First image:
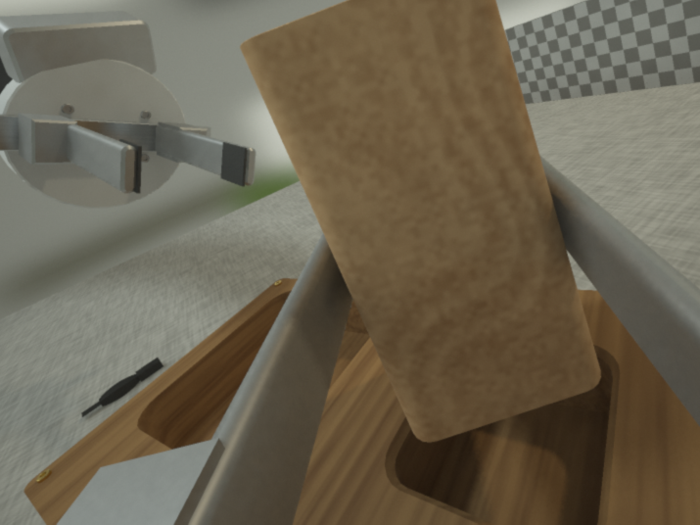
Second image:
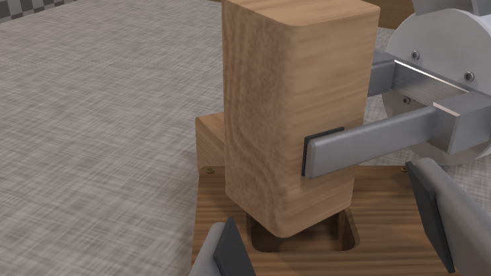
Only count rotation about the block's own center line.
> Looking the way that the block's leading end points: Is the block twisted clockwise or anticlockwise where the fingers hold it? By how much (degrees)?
anticlockwise, 5 deg
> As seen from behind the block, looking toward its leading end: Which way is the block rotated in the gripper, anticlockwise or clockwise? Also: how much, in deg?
anticlockwise, 5 deg
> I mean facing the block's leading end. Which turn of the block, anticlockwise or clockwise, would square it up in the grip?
anticlockwise
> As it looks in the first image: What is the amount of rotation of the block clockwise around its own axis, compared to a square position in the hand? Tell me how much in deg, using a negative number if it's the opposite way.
-5
